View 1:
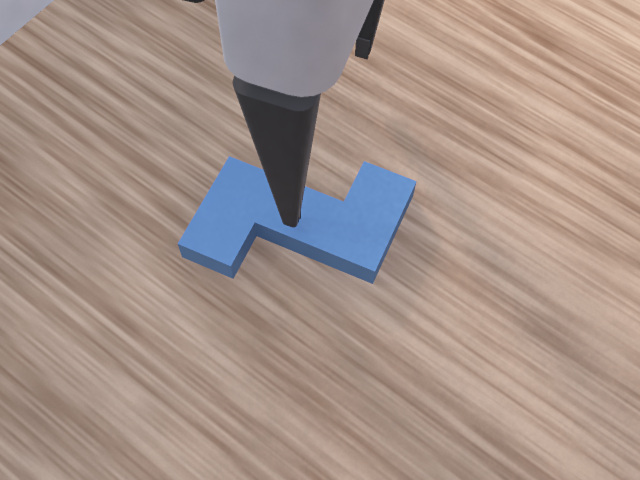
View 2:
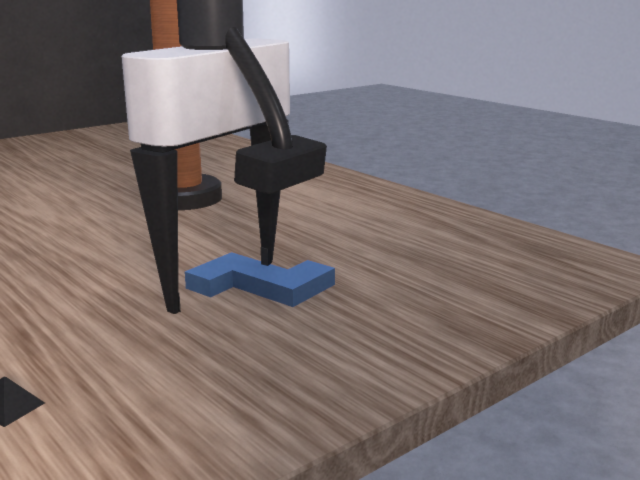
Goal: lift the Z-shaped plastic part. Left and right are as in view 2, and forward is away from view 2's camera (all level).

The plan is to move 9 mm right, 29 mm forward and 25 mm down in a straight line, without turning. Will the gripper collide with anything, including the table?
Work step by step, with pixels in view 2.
Path of the gripper's tip: (223, 286) to (240, 299)
Height above the table: 19 mm to -6 mm
After 6 mm, a finger hits the Z-shaped plastic part at (263, 265).
Answer: Yes
